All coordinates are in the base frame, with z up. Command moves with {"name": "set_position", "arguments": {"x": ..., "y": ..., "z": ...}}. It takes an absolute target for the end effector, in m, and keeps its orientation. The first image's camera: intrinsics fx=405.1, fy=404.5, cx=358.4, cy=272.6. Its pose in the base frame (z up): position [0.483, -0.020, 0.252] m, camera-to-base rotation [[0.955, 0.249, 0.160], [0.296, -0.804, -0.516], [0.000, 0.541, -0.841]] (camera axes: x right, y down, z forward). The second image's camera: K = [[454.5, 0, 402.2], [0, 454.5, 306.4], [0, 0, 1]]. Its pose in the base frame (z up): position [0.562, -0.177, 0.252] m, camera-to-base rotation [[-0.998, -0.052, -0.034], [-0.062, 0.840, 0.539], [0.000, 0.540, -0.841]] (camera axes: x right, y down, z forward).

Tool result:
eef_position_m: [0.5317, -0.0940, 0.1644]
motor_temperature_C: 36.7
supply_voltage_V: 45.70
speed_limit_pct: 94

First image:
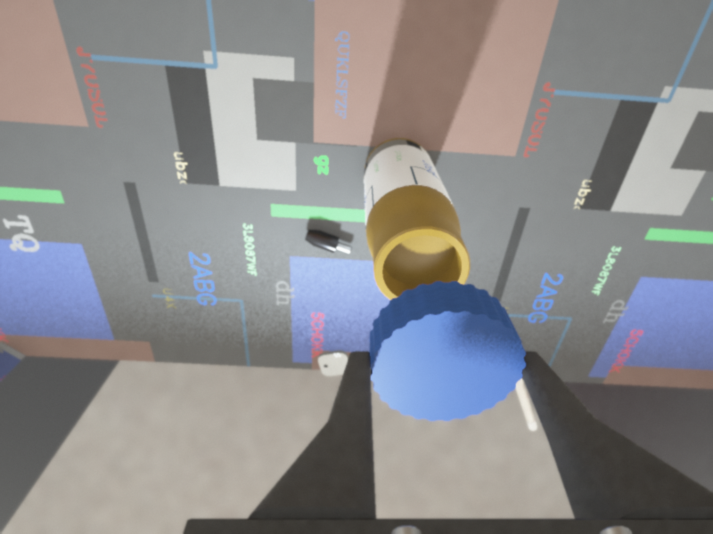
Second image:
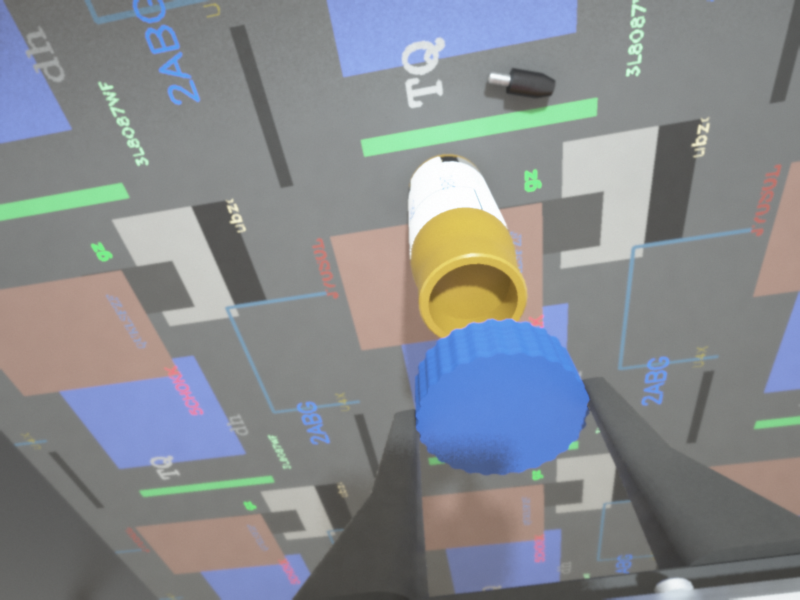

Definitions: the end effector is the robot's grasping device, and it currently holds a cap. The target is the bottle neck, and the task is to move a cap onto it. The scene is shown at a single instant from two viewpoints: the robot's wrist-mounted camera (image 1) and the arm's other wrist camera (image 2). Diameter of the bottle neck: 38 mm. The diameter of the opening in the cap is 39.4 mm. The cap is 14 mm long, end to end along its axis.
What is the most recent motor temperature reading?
36.7 C
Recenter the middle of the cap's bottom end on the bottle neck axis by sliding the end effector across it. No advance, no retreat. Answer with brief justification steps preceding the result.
Now at [0.5317, -0.0940, 0.1644]
Move by [0.0003, -0.0006, 0.0000]
x: 0.5317 + 0.0003 = 0.5320
y: -0.0940 - 0.0006 = -0.0946
z: 0.1644 + 0.0000 = 0.1644
So: {"name": "set_position", "arguments": {"x": 0.5320, "y": -0.0946, "z": 0.1644}}
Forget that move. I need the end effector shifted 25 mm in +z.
{"name": "set_position", "arguments": {"x": 0.5317, "y": -0.0940, "z": 0.1894}}
